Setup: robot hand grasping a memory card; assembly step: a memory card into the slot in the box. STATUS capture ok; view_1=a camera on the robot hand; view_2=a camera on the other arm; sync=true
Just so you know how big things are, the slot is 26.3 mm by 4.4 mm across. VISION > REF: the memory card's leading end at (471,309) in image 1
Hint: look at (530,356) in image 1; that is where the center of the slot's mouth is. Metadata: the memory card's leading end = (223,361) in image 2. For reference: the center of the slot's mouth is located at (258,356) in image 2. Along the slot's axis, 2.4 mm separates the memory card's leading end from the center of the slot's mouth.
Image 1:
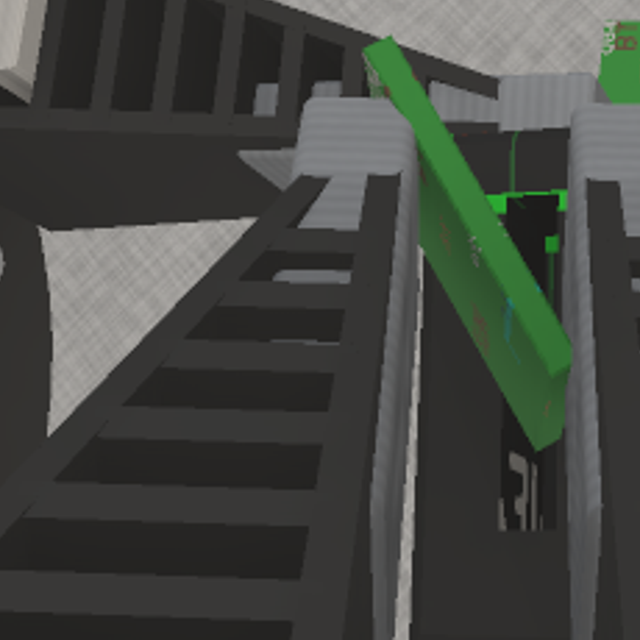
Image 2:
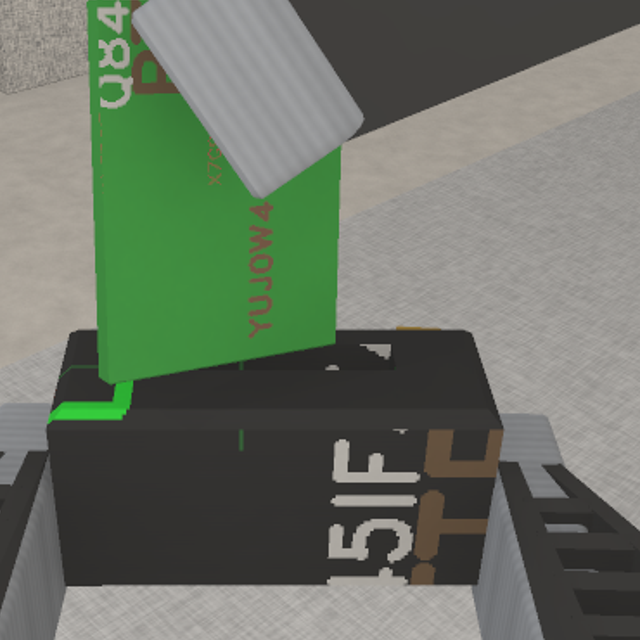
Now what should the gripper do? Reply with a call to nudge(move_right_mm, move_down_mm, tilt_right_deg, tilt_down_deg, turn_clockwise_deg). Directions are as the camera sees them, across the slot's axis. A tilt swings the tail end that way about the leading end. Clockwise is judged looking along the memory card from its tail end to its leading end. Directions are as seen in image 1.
nudge(4.1, 3.5, -17, -1, 31)
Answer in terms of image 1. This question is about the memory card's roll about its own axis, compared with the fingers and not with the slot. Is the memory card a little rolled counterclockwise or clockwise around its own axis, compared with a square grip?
Counterclockwise
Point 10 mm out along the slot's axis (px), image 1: (494,330)
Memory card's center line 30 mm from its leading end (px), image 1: (468,207)
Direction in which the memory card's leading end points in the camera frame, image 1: [0.03, 0.38, 0.93]
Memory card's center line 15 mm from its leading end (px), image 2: (223,200)
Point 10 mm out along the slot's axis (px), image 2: (259,267)
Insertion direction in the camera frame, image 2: [-0.01, 0.85, 0.53]
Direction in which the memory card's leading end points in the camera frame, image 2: [-0.01, 0.96, 0.27]
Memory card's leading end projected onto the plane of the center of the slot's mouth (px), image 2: (223,382)
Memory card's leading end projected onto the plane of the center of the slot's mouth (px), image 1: (479,316)
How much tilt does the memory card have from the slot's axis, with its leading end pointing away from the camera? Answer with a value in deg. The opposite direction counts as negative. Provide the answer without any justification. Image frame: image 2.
-17
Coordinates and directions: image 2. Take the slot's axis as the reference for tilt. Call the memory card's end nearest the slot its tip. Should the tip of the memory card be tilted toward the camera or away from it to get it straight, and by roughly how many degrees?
Away from the camera, 17°
